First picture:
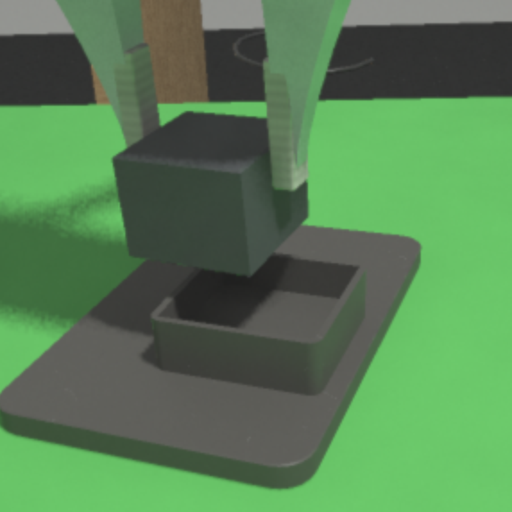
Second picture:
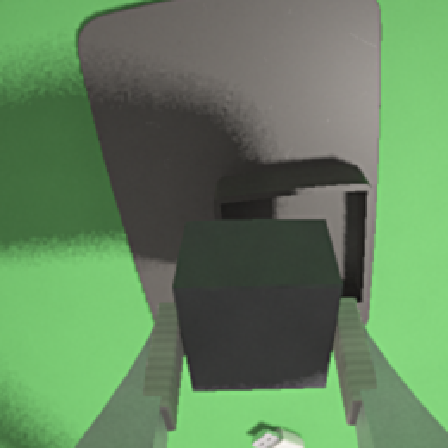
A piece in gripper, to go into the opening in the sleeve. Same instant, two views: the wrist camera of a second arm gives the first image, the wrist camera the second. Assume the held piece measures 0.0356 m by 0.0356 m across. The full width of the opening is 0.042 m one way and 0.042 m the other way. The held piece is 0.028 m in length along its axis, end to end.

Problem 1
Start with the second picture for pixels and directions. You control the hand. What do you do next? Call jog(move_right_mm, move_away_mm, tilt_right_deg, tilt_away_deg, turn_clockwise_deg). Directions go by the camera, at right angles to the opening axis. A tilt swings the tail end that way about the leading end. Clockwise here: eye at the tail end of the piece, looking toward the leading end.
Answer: jog(12.7, 4.5, 1, -2, -6)
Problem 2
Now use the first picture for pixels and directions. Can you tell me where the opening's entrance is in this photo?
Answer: [262, 290]
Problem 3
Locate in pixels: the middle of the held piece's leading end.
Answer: [221, 237]
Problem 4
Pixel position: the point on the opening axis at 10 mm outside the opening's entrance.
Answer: [261, 255]
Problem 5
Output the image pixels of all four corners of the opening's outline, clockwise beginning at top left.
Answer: [220, 249], [360, 266], [313, 339], [156, 316]
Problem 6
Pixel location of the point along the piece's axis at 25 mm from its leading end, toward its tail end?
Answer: [211, 147]
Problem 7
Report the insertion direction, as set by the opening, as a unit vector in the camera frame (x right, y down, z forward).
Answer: [0.04, 0.85, 0.53]
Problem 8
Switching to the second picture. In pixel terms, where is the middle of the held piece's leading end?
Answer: [256, 272]
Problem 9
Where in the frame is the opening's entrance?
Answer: [298, 257]
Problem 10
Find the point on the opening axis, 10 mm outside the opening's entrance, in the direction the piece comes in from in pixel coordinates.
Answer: [301, 276]
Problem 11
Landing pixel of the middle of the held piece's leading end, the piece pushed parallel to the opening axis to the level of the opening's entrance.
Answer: [255, 250]
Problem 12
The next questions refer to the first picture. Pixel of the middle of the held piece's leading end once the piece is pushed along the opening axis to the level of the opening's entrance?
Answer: [224, 277]
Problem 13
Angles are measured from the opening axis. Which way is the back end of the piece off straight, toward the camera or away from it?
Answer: Toward the camera, by 2°.
